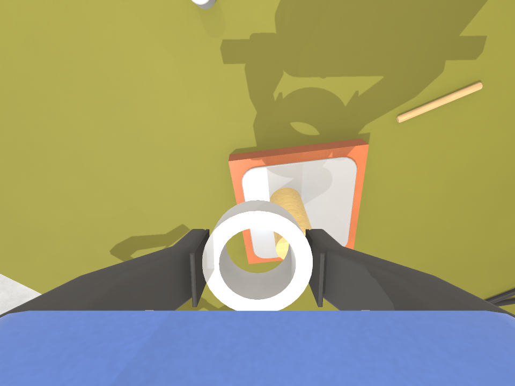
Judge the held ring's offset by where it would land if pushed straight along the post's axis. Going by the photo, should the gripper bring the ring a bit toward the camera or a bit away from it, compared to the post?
A bit away from the camera, 18.4 mm.
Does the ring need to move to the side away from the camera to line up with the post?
Yes
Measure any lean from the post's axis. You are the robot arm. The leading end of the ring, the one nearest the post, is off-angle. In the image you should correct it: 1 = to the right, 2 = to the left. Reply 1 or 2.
1
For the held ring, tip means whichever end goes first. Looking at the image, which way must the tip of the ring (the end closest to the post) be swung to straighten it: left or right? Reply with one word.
right
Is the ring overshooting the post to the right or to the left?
left
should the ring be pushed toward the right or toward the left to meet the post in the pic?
toward the right
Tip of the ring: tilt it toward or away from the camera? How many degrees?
Toward, 22°
